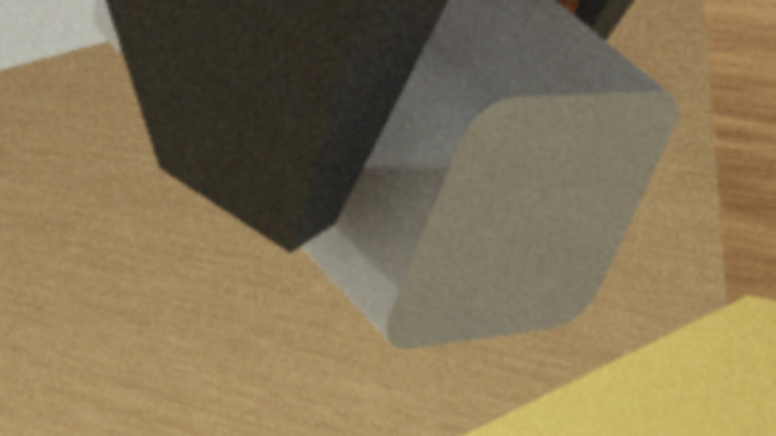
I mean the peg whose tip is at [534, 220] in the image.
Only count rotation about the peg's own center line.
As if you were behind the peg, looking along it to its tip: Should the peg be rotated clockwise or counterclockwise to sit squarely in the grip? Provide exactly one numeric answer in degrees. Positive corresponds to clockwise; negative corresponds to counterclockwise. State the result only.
13.2

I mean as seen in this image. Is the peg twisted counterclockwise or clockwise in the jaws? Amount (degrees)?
13.2° clockwise
